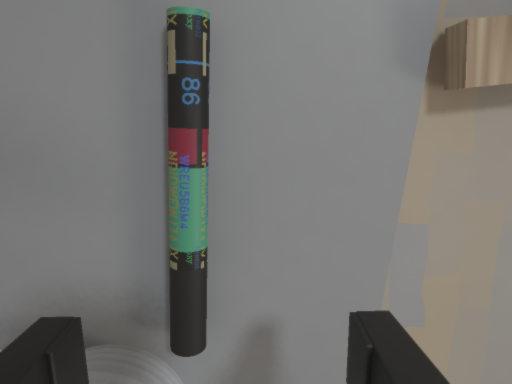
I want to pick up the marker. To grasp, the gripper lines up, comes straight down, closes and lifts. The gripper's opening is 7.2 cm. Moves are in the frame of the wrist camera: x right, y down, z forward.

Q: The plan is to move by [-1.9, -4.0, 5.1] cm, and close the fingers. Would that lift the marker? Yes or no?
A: Yes

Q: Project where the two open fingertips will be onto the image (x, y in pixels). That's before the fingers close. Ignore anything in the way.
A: [97, 201] and [271, 199]

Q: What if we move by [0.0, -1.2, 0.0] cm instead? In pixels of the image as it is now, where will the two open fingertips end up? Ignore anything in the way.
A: [85, 309] and [347, 304]

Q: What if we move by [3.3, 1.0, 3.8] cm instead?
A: [219, 336] and [408, 332]
